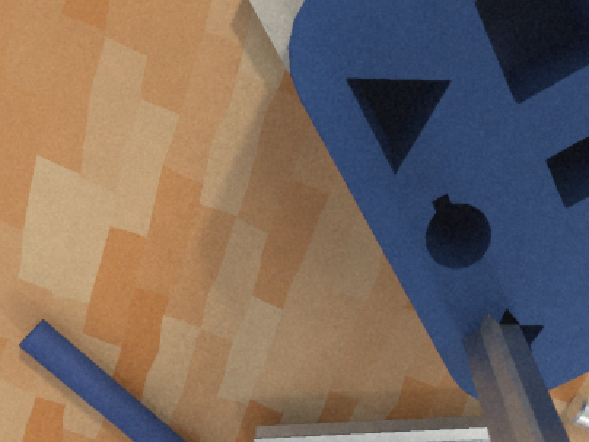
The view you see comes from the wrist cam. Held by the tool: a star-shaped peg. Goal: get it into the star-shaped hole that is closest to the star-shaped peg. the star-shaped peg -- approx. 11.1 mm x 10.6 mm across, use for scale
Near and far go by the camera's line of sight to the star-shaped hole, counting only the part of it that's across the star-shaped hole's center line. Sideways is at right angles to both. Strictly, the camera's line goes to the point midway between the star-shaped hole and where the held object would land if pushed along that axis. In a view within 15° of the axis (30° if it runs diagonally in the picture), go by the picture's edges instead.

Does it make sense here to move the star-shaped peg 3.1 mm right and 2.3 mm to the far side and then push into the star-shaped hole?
No. Twist the star-shaped peg 2 deg clockwise, as seen from its back end. Then make that move, and slide it straight in.
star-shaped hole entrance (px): (510, 342)
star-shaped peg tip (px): (491, 339)
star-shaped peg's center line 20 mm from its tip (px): (508, 388)
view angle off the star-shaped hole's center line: 26 deg
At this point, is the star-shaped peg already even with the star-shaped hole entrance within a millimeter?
yes
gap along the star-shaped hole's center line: 0.2 mm
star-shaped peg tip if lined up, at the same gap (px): (510, 343)
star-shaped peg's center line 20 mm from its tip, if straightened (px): (508, 387)
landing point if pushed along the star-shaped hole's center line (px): (491, 338)
